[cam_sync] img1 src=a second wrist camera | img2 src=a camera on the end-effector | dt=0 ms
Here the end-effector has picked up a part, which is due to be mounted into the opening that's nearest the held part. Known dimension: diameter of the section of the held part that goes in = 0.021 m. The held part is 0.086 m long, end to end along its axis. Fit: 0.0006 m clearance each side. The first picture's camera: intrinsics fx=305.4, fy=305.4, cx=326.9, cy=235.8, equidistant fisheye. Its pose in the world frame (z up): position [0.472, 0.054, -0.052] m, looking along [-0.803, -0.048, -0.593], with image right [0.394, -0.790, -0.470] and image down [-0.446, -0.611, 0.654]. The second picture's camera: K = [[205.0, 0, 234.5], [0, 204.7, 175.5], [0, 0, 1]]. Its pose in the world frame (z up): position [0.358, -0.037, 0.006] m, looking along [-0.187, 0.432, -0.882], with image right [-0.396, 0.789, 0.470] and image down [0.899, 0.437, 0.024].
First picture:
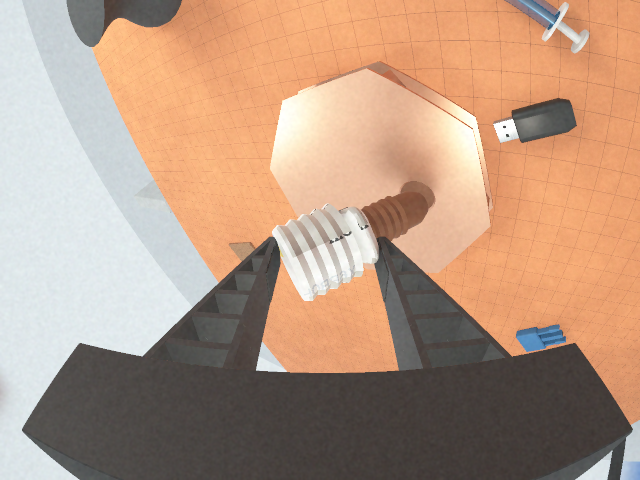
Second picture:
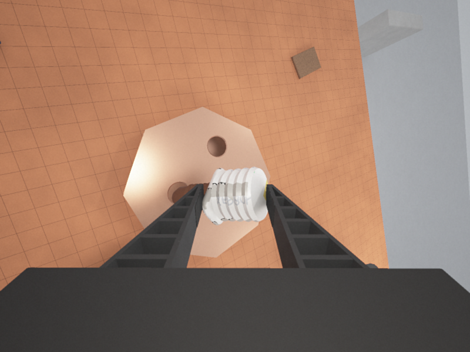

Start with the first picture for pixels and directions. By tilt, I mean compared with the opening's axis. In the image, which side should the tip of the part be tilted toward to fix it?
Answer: Left

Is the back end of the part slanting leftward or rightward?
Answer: It slants leftward.

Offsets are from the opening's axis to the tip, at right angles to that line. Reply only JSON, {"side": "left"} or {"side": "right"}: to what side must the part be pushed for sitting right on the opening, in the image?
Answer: {"side": "left"}

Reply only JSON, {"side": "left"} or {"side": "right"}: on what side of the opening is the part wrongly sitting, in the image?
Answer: {"side": "right"}

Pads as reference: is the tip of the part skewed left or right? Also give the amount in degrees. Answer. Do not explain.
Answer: Right, 61.9°

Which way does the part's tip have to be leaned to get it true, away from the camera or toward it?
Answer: Away

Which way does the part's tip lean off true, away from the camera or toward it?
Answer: Toward

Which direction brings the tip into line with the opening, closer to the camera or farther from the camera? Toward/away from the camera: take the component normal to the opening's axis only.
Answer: Farther

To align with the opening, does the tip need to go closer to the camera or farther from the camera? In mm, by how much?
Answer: Farther, 3 mm

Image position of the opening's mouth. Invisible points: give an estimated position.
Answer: (416, 197)

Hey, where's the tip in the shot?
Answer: (420, 203)

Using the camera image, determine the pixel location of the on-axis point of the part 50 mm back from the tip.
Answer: (348, 237)

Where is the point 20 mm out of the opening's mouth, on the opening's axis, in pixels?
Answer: (407, 216)

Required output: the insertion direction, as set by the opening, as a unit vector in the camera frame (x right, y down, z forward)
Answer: [0.47, -0.65, 0.59]

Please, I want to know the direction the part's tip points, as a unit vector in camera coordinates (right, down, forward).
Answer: [0.88, -0.41, 0.24]

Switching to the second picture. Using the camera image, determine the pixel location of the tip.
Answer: (177, 197)

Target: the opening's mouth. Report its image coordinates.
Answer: (179, 193)

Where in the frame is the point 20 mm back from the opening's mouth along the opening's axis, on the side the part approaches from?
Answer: (184, 195)

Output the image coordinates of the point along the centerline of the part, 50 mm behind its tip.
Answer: (221, 195)

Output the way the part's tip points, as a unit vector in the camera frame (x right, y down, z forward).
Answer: [-0.88, 0.08, 0.46]

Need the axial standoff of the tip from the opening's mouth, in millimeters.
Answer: 8 mm

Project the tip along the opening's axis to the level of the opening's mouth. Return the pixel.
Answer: (175, 196)

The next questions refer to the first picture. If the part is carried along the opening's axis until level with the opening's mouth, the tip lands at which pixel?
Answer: (423, 195)

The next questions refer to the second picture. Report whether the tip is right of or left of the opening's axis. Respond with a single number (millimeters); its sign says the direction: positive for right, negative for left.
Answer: -4

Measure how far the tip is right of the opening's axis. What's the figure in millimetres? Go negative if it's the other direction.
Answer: -4
